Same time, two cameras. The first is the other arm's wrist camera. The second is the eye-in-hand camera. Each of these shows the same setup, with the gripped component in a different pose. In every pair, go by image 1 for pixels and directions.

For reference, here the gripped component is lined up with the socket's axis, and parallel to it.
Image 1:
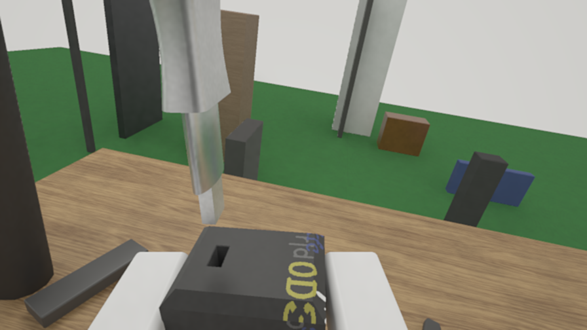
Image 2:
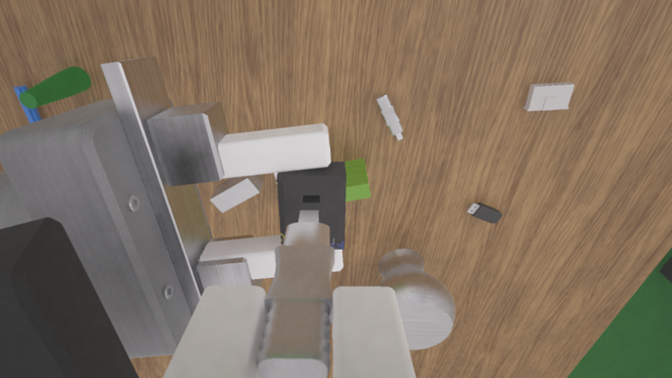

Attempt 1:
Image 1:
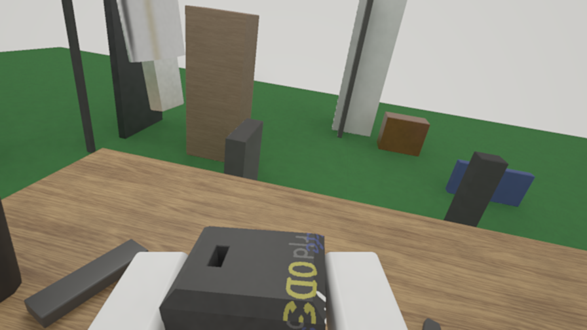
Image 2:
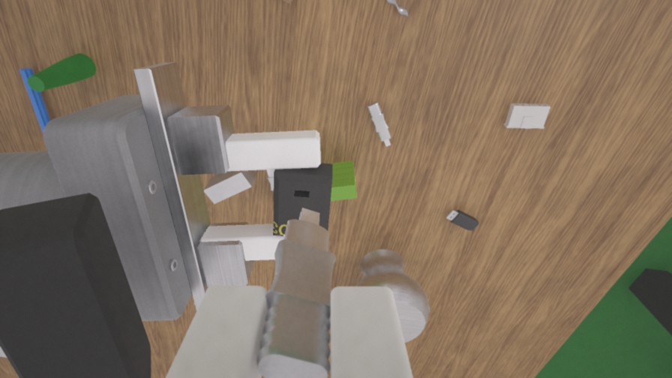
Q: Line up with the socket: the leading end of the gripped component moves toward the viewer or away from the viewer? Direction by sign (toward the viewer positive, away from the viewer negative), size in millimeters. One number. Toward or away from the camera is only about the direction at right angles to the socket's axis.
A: 7.2
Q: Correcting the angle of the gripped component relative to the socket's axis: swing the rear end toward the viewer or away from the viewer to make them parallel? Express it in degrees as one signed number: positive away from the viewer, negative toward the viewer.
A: 0
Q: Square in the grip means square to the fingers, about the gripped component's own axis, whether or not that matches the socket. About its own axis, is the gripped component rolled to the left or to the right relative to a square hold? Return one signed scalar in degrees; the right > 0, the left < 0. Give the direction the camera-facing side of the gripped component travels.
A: -19
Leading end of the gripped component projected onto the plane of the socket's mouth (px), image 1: (189,239)
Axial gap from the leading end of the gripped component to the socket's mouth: 29.3 mm
